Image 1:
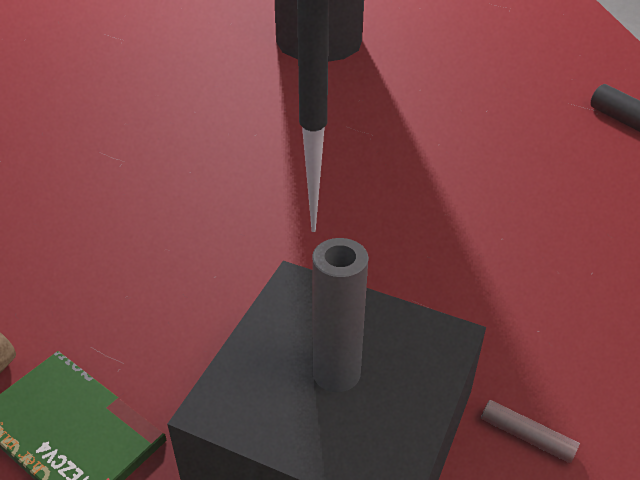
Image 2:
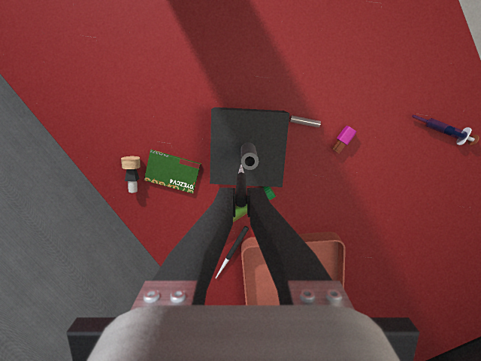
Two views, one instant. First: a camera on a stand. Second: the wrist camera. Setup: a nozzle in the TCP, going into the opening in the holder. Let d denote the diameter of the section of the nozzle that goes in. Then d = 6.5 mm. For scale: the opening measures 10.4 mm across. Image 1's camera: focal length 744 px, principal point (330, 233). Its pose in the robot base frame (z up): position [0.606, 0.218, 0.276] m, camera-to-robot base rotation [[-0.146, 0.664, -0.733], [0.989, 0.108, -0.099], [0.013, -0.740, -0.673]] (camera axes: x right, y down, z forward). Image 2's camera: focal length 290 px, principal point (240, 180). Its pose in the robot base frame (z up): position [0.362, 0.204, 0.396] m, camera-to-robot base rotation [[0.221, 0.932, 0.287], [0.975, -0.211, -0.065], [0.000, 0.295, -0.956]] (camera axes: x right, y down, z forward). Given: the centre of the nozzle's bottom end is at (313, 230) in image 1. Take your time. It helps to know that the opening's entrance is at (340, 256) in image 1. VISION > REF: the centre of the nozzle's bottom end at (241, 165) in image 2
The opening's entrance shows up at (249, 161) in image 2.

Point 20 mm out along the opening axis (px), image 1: (341, 209)
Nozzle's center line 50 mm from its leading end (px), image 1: (313, 96)
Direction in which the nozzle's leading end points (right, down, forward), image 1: [-0.01, 0.74, 0.67]
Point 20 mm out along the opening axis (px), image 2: (250, 166)
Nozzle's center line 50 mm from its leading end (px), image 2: (241, 179)
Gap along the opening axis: 9.3 mm
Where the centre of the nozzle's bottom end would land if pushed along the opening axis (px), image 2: (241, 162)
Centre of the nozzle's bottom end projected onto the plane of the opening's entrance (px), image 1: (313, 251)

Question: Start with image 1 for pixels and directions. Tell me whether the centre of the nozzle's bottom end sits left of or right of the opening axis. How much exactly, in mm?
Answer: Left, 8.8 mm

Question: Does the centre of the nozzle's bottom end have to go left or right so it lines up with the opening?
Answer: Right

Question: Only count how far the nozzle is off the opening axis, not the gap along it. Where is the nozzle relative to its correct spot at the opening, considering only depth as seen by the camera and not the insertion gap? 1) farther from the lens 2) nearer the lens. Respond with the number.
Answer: 1

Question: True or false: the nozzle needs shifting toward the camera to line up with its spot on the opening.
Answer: True

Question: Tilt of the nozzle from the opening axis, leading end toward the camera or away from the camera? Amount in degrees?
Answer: 0 degrees

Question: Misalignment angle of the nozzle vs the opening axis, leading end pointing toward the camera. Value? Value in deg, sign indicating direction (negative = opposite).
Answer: 0
